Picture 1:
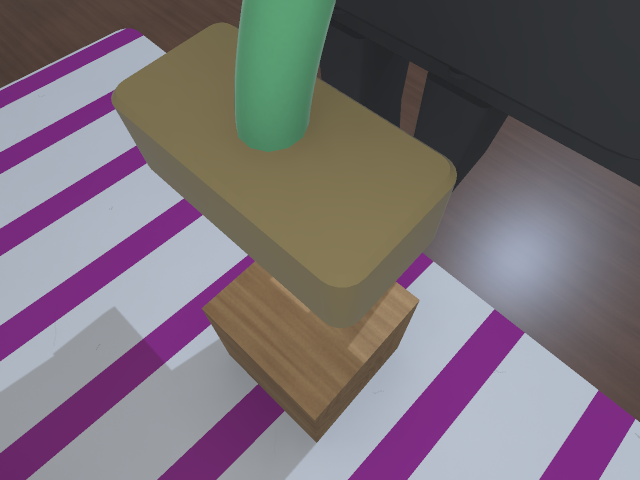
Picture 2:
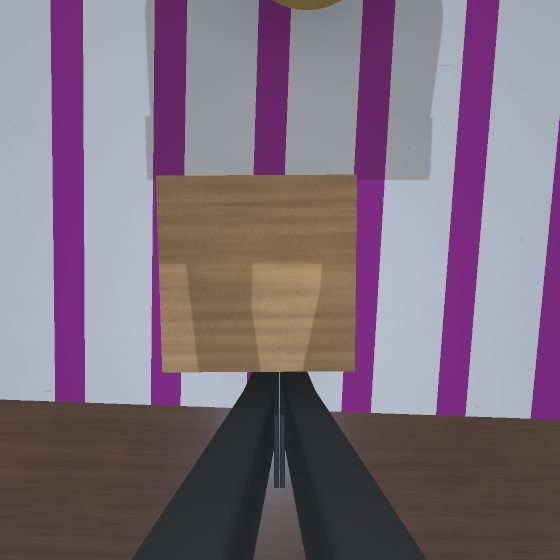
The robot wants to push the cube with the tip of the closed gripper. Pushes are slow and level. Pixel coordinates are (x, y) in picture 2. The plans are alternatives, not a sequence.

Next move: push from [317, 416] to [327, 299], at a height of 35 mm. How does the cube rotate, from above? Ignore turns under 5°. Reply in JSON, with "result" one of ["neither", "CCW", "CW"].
{"result": "CCW"}

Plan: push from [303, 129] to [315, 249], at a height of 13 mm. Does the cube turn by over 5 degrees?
Yes.

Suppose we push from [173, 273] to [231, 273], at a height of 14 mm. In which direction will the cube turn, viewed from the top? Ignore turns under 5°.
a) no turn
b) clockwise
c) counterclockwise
a

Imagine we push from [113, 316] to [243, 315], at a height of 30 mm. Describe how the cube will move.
It slides, and turns counterclockwise by about 20° (seen from above).

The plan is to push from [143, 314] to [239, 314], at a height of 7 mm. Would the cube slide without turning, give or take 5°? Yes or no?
No

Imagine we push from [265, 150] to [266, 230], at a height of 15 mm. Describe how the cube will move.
It slides along with almost no turn.

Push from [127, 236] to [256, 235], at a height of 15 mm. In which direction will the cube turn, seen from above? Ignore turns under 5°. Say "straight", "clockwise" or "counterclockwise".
clockwise

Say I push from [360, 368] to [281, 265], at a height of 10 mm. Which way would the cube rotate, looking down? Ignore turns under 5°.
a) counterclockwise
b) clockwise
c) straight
a
